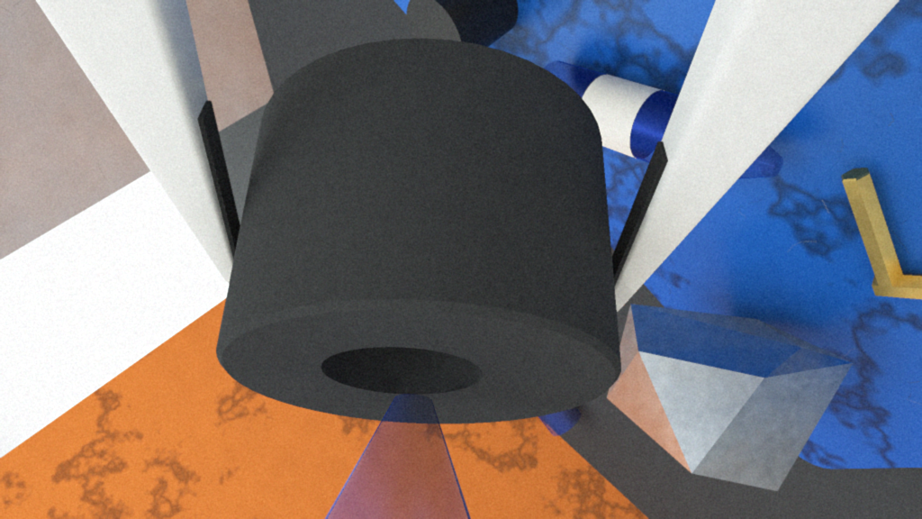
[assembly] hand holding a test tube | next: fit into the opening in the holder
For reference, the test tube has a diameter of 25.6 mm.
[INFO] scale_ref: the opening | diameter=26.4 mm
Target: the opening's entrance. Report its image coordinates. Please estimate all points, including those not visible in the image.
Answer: (402, 373)
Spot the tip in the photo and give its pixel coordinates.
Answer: (413, 400)
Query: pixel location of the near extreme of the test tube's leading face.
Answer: (414, 393)
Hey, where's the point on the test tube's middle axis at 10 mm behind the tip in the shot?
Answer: (407, 459)
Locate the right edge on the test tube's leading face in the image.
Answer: (432, 401)
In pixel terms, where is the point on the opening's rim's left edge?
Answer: (321, 369)
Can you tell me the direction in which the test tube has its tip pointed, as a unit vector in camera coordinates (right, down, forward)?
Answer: [0.07, -0.86, 0.50]
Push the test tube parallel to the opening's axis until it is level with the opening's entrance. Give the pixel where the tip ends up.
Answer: (414, 383)
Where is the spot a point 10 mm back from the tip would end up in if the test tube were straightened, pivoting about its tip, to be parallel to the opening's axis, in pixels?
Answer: (410, 460)
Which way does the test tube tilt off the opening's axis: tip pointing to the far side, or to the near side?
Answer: far side
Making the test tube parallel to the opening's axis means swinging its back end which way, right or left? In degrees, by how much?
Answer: 2.7° right
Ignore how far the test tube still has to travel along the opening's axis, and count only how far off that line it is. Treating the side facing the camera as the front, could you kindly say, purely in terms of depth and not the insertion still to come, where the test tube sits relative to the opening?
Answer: Behind it
